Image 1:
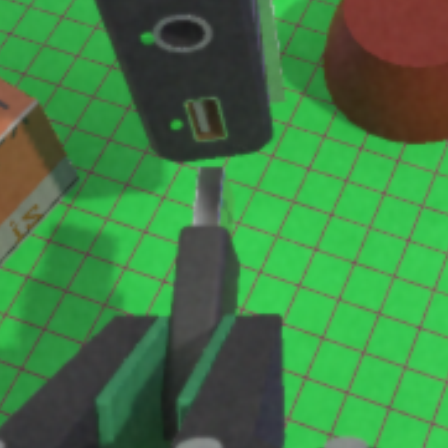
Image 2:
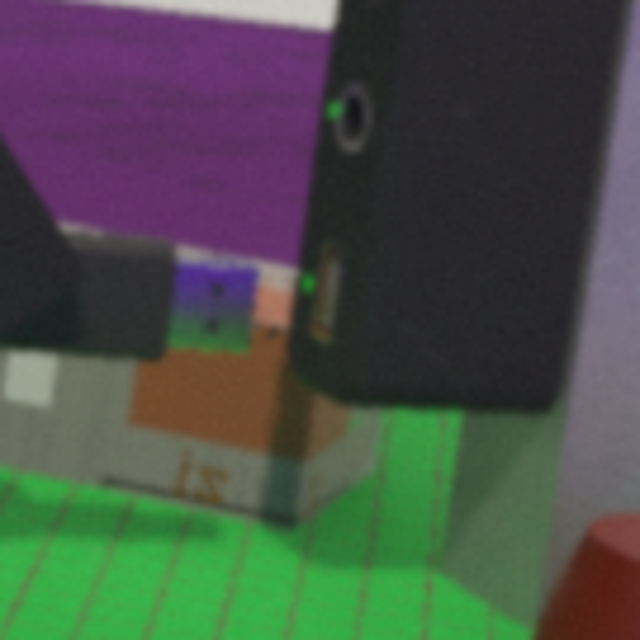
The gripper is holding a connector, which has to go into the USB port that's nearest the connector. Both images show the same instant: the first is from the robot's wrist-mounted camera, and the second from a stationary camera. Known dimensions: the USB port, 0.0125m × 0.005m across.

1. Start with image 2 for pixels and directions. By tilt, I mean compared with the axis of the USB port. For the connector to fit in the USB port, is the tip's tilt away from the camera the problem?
No
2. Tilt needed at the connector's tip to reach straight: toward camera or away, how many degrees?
Away, 9°
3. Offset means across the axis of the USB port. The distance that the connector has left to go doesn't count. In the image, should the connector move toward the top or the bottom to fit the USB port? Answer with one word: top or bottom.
top
